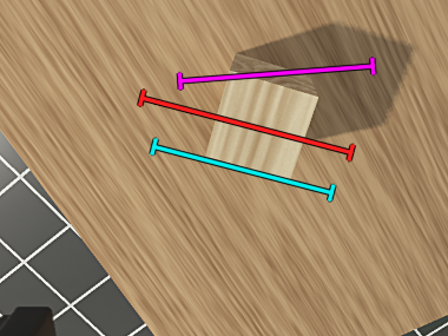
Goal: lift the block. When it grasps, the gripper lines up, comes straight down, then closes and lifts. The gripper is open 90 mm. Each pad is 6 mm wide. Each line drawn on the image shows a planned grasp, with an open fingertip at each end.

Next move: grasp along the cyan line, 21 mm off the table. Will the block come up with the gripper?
No.
